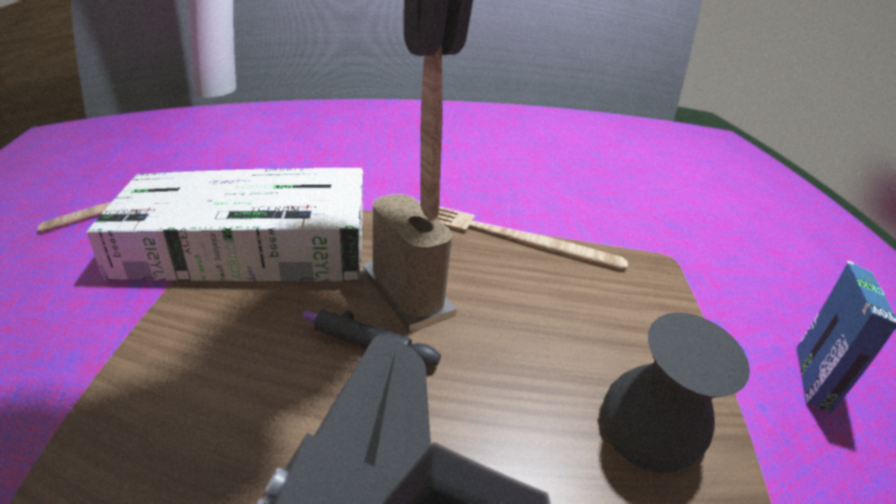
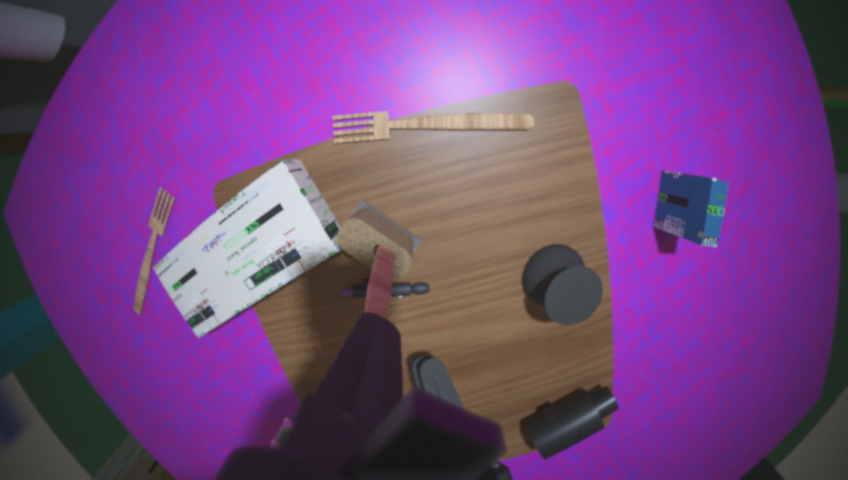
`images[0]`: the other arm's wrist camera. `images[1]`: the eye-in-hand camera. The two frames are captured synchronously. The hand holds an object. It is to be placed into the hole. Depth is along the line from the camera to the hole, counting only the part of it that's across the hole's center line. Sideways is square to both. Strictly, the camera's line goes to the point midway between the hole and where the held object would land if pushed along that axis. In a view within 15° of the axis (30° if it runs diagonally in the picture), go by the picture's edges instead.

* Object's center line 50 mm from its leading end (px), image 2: (378, 295)
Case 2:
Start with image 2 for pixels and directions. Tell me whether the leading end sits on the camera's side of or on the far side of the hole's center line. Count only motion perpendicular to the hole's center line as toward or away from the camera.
Camera's side
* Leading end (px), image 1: (429, 216)
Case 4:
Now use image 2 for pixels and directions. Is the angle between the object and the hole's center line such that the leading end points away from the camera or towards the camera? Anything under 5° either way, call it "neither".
Towards
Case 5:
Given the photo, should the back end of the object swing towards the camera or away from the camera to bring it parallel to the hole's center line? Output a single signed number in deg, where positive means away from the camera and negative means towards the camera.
-9
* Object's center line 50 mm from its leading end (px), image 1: (431, 112)
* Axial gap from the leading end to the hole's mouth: 2.2 mm
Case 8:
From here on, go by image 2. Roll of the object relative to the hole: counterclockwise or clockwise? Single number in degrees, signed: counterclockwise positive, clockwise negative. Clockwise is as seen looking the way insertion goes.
3
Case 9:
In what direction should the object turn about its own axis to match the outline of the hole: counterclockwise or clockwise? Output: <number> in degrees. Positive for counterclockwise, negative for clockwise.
-3
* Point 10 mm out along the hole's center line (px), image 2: (382, 259)
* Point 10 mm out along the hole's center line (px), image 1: (421, 203)
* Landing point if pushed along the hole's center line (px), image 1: (429, 220)
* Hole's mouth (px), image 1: (420, 224)
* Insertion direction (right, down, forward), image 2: [0.00, -0.24, 0.97]
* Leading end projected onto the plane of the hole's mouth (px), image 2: (387, 247)
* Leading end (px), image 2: (387, 248)
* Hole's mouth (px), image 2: (384, 254)
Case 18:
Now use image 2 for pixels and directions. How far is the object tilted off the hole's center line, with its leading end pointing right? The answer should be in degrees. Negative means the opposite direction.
-5
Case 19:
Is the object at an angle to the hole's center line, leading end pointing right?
No
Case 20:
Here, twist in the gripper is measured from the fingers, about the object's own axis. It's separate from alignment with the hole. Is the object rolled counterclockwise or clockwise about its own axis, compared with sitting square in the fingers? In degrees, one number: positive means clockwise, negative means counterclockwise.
0
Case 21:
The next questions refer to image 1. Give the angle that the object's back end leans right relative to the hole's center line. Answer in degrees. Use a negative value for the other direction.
-3
